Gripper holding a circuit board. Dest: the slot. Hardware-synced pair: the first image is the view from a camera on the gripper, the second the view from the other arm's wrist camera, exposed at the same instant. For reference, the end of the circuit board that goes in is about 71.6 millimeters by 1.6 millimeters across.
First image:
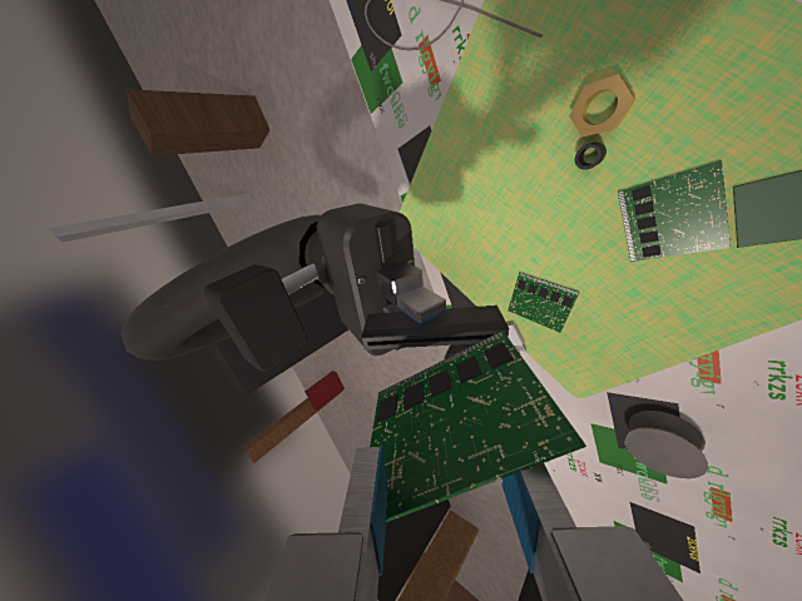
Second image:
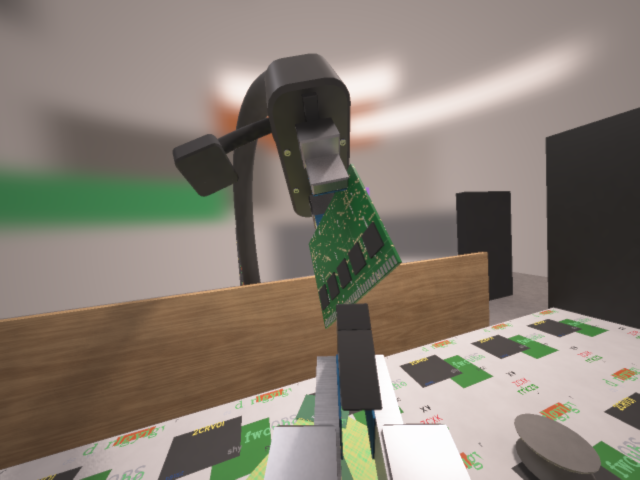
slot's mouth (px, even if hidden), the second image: [347, 333]
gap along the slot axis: 13.2 mm
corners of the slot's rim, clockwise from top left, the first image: [368, 342], [502, 334], [501, 338], [369, 345]
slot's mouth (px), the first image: [433, 340]
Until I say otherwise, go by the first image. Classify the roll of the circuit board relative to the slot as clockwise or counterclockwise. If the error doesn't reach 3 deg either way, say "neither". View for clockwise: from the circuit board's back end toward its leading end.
counterclockwise
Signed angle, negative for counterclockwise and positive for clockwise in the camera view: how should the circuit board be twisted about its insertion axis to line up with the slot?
25.4°
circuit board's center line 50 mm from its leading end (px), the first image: [453, 449]
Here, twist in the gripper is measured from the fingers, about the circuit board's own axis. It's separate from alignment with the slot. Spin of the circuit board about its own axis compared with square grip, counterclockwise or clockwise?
counterclockwise
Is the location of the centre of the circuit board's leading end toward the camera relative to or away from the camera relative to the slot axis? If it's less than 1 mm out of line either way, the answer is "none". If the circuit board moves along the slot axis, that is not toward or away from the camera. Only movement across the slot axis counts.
away
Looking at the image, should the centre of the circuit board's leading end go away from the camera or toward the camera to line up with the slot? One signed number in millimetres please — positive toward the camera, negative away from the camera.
4.8
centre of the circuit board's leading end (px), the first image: [438, 363]
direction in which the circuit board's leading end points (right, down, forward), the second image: [0.19, 0.77, -0.61]
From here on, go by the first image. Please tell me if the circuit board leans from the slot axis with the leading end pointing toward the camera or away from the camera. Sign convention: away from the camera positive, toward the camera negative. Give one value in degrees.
10.2
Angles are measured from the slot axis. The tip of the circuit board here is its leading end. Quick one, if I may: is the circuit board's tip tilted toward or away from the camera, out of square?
Away
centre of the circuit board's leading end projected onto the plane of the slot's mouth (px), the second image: [357, 333]
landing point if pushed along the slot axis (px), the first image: [436, 346]
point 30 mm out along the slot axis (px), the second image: [342, 271]
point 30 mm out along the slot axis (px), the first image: [438, 383]
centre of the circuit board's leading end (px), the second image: [354, 303]
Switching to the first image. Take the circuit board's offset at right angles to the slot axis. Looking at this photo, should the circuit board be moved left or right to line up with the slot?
It should be moved left.
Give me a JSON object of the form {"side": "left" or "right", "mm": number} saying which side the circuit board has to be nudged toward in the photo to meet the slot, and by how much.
{"side": "left", "mm": 1.1}
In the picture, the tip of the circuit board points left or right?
left
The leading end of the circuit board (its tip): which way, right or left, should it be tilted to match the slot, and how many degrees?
Right, 2.2°
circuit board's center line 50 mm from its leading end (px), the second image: [331, 226]
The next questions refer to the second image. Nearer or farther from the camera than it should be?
farther
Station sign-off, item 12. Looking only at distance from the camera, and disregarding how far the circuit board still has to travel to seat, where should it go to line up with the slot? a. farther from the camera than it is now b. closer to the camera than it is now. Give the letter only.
b
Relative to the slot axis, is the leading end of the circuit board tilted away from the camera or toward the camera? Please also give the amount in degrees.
toward, 1.1 deg
